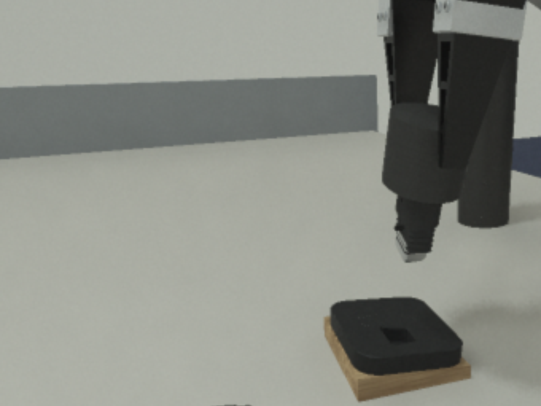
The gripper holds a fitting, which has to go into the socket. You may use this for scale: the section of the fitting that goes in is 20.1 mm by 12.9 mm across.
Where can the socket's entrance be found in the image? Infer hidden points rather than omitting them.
[399, 334]

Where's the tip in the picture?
[410, 254]

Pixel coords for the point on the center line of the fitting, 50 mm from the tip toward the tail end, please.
[425, 160]

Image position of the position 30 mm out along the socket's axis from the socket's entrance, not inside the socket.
[403, 278]

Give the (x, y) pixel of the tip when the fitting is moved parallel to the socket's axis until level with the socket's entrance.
[405, 320]

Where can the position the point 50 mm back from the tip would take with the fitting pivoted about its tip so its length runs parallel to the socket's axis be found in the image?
[418, 155]

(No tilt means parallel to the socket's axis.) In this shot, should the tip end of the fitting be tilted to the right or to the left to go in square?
It should be tilted to the right.

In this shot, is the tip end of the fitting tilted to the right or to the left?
It's tilted to the left.

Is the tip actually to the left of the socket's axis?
no

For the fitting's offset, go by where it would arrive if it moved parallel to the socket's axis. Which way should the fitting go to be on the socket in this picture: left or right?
left

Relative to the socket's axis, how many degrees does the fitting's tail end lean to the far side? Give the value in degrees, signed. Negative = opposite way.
-10.1

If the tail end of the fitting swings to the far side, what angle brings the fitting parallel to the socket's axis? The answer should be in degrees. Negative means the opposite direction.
10.1

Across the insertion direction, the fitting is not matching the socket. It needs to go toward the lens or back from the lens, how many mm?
Toward the lens, 17.1 mm.

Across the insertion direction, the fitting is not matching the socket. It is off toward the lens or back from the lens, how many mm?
Back from the lens, 17.1 mm.
